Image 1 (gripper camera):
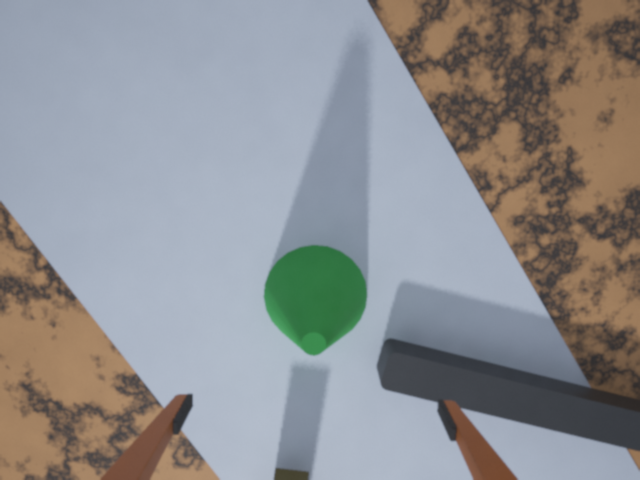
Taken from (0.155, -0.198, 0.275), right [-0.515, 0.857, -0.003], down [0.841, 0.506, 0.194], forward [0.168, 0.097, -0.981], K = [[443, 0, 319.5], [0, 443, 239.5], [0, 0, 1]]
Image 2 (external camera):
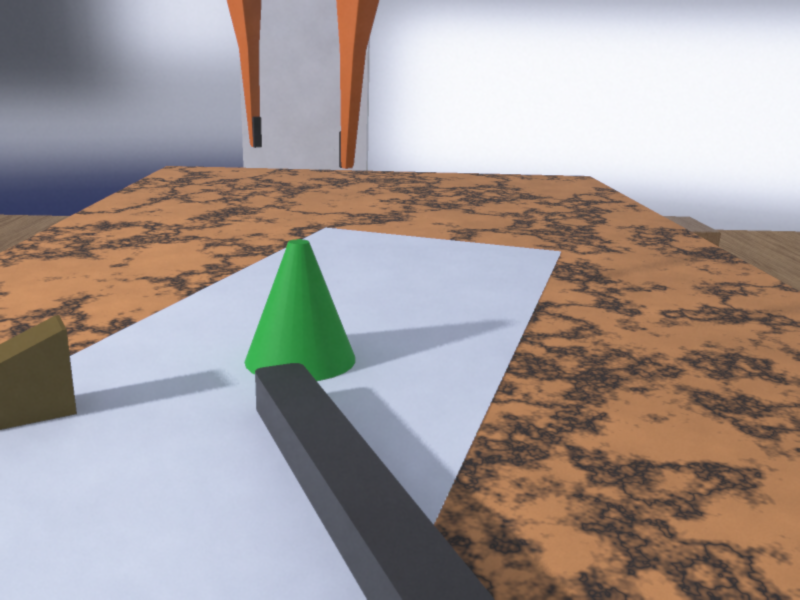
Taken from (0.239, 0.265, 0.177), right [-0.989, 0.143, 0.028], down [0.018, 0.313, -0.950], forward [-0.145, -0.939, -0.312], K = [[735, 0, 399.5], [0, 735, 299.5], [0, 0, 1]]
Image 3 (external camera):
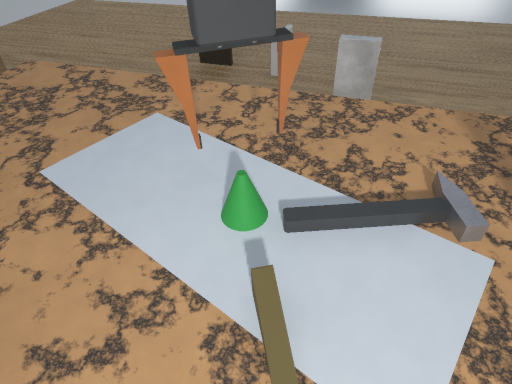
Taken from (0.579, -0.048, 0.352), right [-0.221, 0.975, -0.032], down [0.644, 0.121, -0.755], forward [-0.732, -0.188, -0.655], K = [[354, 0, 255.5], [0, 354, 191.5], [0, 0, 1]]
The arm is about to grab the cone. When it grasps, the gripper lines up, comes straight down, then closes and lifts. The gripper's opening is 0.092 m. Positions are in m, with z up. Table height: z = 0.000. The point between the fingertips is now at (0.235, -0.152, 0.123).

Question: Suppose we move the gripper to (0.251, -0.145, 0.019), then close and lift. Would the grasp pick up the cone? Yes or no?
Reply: No
